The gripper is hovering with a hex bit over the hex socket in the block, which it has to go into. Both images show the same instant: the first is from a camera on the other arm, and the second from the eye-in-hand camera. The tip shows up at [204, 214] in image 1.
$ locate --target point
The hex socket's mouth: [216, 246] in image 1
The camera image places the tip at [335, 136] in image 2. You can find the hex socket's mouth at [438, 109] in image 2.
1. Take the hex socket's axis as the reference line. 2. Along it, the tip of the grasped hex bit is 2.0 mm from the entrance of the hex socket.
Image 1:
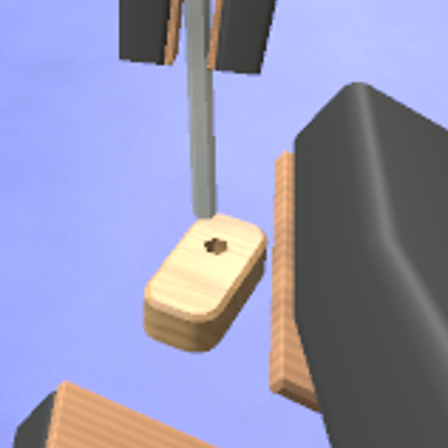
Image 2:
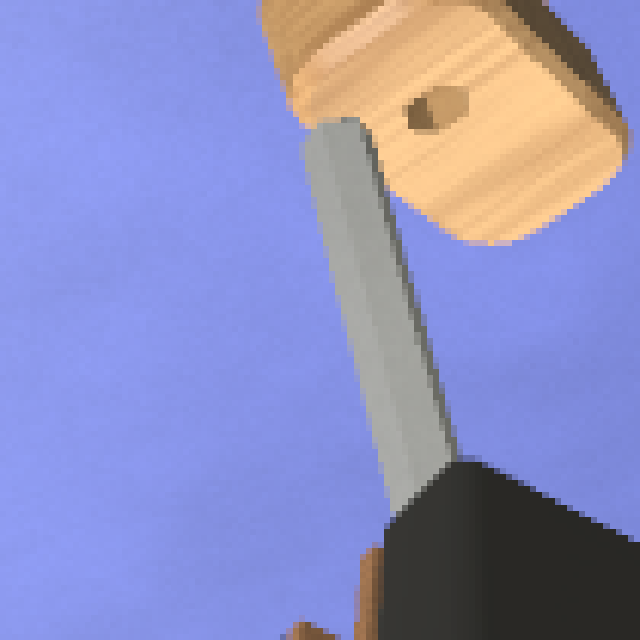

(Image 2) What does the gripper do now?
Tilt the hex bit's back end 5° right, pivoting on its tip. Roll it 21° clockwise, as seen from its back end. Shift the hex bit 8 mm right and 4 mm to the far side. Then push it straight in.
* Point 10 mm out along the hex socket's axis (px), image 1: [218, 211]
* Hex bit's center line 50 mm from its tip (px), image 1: [198, 22]
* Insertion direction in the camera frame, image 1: [-0.08, 0.86, 0.50]
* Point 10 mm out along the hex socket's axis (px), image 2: [480, 208]
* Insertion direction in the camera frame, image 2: [-0.33, -0.76, 0.57]
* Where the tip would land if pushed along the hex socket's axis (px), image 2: [328, 116]
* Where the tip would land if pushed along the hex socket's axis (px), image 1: [204, 220]
